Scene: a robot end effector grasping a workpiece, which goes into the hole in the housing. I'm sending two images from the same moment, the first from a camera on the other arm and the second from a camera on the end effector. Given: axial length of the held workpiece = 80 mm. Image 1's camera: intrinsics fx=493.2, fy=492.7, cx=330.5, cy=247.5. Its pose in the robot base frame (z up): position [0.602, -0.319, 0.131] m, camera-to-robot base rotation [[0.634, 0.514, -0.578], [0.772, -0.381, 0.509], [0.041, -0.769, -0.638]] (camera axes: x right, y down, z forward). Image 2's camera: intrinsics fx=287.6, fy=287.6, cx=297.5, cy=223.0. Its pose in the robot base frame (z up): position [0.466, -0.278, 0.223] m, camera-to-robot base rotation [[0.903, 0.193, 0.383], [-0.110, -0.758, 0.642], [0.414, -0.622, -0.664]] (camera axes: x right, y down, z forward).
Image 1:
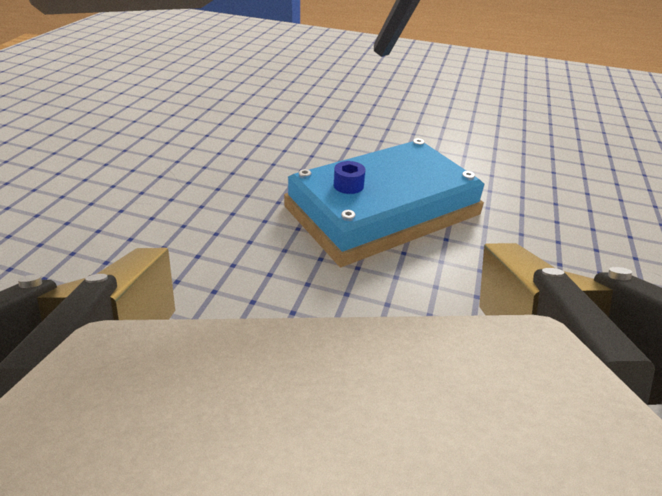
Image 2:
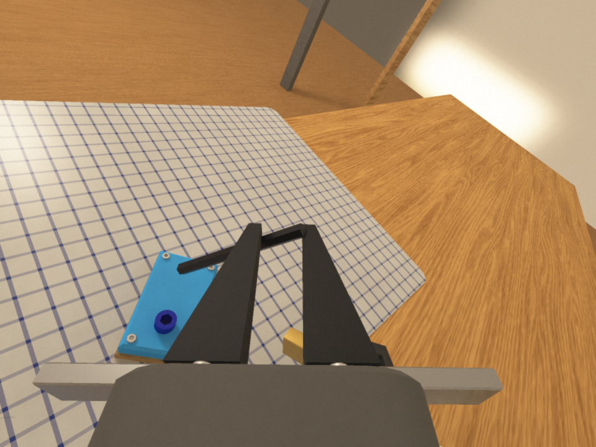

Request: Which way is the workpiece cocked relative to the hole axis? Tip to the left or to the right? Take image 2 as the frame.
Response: left
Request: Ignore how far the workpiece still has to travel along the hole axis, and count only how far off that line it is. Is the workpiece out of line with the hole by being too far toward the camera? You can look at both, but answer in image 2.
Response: No
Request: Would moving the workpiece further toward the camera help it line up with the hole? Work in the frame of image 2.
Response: Yes
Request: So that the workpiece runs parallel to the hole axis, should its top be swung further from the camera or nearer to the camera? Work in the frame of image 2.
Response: further
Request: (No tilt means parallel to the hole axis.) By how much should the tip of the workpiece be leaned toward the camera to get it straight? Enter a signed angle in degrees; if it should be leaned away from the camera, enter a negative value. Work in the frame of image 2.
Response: 8°
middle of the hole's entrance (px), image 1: (349, 168)
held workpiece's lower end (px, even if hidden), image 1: (381, 49)
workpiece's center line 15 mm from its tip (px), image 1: (397, 20)
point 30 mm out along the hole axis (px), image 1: (355, 98)
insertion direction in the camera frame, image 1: [-0.04, 0.77, 0.64]
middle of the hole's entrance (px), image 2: (166, 319)
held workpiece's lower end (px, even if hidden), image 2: (181, 269)
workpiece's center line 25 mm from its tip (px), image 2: (213, 258)
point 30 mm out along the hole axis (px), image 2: (172, 298)
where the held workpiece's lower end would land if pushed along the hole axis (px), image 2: (171, 305)
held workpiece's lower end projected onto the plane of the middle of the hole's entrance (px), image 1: (369, 163)
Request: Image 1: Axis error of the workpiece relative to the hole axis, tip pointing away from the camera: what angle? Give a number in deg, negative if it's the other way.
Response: 31
